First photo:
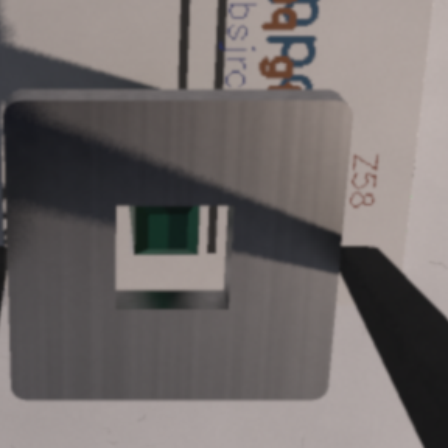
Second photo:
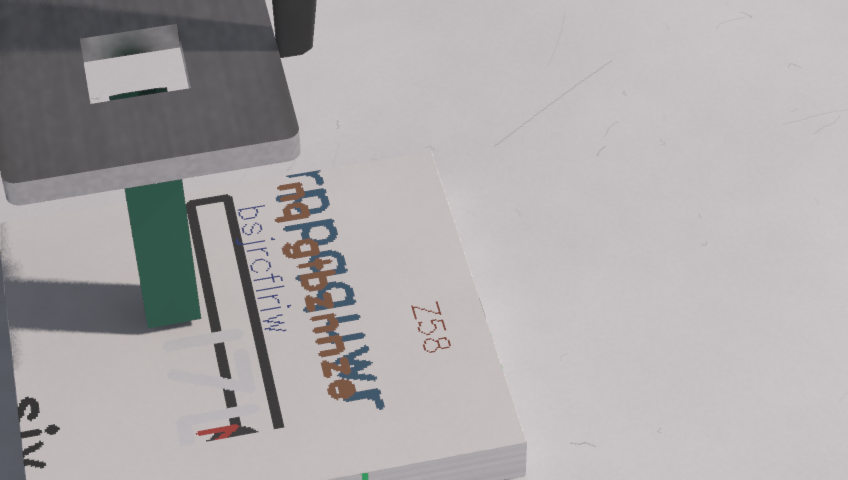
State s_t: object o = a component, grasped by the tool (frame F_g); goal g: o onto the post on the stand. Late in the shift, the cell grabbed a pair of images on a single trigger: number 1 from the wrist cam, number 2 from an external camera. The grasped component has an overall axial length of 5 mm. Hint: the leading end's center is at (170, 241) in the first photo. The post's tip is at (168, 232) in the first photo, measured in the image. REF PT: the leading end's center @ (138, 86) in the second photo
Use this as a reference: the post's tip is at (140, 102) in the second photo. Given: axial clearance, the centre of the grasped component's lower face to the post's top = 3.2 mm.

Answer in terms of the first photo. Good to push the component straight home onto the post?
Yes. It's lined up and straight, so slide it straight on.
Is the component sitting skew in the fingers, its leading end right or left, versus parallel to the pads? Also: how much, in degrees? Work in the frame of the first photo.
0°
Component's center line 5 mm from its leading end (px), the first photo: (173, 258)
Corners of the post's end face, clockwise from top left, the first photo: (148, 214), (188, 214), (186, 249), (148, 249)
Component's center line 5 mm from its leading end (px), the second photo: (134, 63)
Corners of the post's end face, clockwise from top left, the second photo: (120, 93), (155, 88), (160, 111), (124, 116)
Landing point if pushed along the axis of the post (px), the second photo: (140, 101)
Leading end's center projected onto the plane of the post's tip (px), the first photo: (168, 230)
